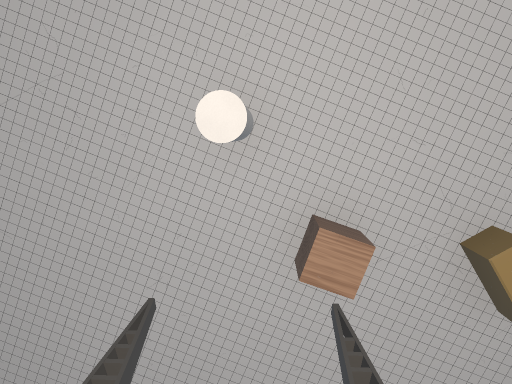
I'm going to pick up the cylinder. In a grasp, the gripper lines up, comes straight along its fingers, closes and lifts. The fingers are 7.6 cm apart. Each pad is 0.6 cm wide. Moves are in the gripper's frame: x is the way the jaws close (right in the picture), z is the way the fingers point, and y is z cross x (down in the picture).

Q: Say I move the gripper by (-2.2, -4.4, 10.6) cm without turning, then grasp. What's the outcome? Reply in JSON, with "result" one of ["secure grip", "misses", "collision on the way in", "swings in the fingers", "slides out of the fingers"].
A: {"result": "secure grip"}

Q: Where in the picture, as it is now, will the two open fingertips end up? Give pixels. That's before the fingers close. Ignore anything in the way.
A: (160, 125) and (279, 126)

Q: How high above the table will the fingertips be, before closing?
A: 6.5 cm

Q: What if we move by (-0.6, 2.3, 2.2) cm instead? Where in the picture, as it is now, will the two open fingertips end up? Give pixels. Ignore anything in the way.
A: (161, 302) and (307, 306)

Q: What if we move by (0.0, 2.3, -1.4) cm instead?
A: (153, 364) and (330, 371)
